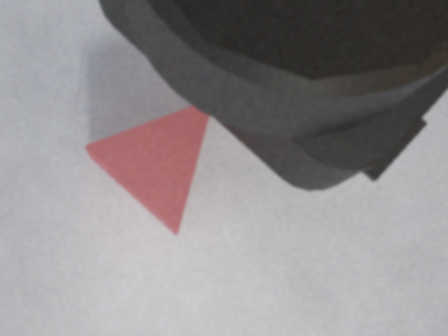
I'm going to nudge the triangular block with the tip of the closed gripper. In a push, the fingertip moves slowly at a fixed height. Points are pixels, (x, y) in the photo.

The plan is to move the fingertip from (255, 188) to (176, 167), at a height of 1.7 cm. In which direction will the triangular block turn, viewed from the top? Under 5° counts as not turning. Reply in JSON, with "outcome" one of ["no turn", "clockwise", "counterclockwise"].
{"outcome": "no turn"}
